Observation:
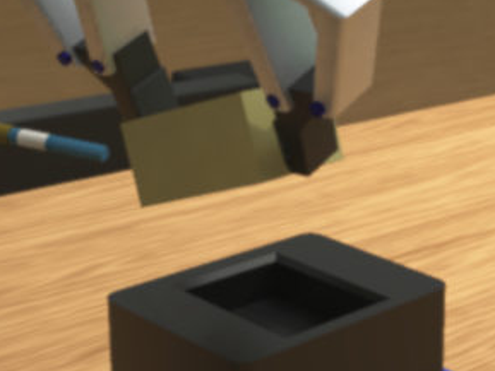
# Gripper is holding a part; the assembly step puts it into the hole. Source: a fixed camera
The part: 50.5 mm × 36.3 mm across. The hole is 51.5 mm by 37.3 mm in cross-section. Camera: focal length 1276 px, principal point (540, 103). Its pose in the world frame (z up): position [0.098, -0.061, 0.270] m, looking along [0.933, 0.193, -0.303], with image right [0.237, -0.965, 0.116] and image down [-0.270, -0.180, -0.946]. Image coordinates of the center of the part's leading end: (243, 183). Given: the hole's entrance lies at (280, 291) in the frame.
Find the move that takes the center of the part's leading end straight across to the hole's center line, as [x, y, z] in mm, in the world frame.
[5.1, -9.3, 0.6]

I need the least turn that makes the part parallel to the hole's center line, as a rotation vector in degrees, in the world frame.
[18, -8, 0]

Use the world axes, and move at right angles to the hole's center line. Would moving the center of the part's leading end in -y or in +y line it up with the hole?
-y

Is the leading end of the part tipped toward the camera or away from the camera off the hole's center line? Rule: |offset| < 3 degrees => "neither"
Toward

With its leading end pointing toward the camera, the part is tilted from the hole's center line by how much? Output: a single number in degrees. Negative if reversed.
15

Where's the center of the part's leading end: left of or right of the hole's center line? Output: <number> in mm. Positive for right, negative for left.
-10.7

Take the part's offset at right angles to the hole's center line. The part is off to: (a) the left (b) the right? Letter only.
a

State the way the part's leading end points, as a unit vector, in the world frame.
[-0.18, -0.39, -0.90]

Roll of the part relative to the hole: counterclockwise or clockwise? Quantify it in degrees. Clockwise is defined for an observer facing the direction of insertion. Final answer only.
10 degrees counterclockwise

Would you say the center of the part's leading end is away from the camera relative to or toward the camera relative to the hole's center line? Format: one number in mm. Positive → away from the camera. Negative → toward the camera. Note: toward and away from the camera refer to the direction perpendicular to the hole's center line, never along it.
-0.6

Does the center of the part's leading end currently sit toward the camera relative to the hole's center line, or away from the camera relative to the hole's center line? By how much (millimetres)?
0.6 mm toward

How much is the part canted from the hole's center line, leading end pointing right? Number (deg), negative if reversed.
13

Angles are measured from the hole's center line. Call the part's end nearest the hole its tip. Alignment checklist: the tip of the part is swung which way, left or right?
right

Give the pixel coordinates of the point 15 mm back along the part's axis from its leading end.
(231, 135)

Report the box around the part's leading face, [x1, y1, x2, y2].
[141, 159, 344, 208]

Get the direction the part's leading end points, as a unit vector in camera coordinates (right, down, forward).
[0.23, 0.97, 0.03]

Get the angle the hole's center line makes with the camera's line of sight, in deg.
67

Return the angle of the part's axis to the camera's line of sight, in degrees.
88

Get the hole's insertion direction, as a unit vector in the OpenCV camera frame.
[-0.04, 0.97, 0.24]

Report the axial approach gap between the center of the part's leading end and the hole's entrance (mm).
35.9

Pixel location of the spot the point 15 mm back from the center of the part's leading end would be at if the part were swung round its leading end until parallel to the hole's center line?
(242, 136)

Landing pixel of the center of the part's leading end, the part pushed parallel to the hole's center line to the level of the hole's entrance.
(245, 294)

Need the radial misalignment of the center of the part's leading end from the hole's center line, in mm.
10.7
